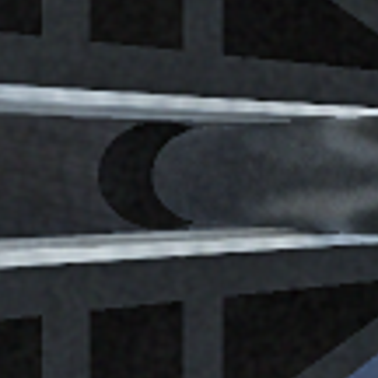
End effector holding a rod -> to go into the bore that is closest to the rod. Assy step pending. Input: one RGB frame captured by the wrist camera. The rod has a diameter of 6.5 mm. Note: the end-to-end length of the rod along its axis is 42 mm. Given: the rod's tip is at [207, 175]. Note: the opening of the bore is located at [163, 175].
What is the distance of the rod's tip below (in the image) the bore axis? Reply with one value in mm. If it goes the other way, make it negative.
0.0
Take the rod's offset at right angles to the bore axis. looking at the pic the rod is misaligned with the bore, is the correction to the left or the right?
to the right
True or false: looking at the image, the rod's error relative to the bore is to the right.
False
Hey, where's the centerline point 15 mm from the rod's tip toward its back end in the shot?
[280, 175]
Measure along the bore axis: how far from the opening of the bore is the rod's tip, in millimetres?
Can't tell exactly when looking along the axis: about 8 to 22 mm. A side view would help.
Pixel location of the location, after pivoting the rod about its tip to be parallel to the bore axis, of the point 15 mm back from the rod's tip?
[280, 175]
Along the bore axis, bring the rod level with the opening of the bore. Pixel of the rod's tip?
[149, 175]
